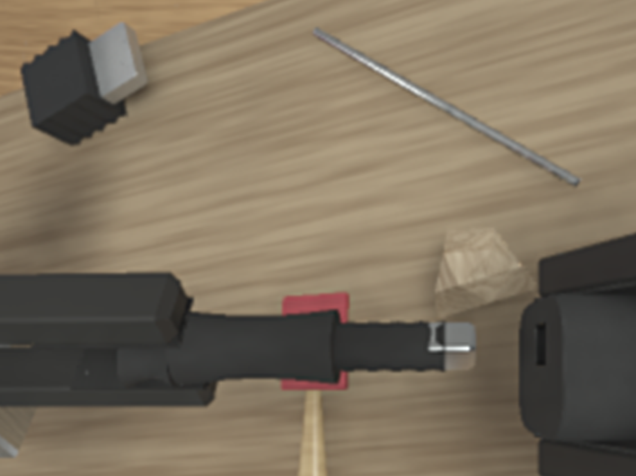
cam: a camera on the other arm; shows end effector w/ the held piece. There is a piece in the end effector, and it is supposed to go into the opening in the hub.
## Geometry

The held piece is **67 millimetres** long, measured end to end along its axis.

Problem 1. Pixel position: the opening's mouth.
(540, 344)

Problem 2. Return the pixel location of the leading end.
(474, 346)

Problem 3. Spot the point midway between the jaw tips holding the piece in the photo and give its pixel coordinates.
(199, 344)

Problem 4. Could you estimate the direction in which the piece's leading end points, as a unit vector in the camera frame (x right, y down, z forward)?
[1.00, 0.00, -0.06]

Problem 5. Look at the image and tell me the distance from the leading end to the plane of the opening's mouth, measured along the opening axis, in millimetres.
10.3

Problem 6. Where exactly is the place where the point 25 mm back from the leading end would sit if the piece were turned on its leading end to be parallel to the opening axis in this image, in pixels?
(343, 345)

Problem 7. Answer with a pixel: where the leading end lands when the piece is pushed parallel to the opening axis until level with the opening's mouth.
(528, 346)

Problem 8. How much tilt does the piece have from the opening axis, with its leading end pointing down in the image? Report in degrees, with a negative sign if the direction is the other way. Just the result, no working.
0

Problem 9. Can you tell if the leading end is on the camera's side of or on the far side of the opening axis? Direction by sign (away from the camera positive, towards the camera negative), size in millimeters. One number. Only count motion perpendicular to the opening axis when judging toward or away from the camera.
8.9

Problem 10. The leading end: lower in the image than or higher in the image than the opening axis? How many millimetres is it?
0.3 mm lower

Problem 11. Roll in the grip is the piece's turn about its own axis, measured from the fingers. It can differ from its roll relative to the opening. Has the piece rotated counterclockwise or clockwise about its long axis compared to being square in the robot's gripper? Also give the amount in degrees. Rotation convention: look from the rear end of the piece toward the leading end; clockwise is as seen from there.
Can't tell exactly from this view: somewhere between 4° clockwise and 26° counterclockwise. A closer look or another angle would help.

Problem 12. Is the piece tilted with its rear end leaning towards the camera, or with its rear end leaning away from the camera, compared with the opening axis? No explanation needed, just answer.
Away

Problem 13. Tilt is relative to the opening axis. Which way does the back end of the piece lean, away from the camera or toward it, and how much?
Away from the camera, 6 degrees.

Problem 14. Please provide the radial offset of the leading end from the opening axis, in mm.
8.9
